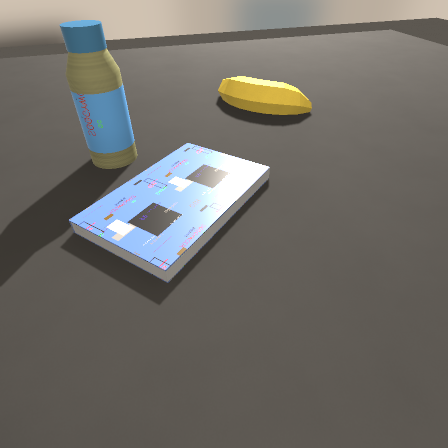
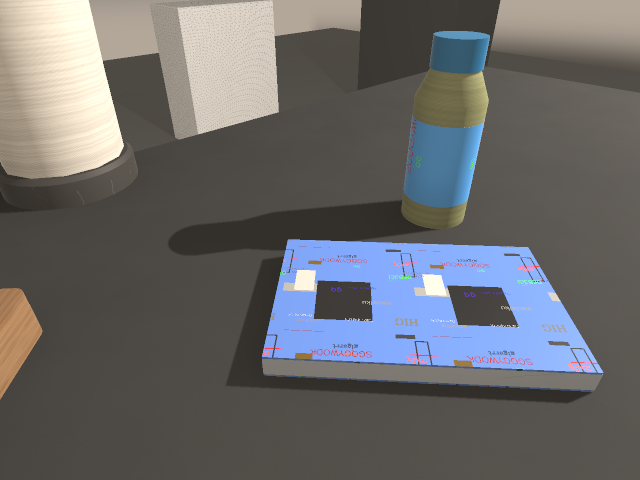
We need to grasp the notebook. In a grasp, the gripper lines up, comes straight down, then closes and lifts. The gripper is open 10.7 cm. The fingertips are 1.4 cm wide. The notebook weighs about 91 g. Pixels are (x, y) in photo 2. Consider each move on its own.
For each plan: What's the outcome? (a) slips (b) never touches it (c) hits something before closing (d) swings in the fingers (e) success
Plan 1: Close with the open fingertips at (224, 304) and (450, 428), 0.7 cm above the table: a
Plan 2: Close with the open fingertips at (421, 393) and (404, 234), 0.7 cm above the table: e
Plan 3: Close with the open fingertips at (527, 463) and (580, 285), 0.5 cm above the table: a
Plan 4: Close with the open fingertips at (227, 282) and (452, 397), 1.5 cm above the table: b
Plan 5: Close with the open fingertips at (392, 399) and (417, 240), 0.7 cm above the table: e
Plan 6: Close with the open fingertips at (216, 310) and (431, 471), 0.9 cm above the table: a
